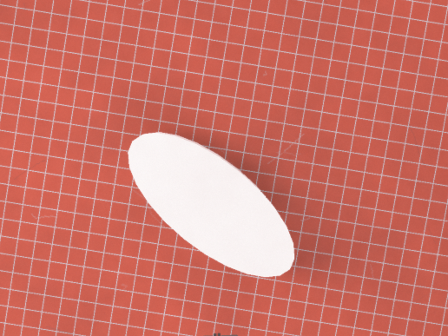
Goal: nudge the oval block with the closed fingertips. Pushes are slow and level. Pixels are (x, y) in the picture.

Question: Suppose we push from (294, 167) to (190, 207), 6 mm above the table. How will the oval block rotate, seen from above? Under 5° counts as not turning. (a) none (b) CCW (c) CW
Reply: a
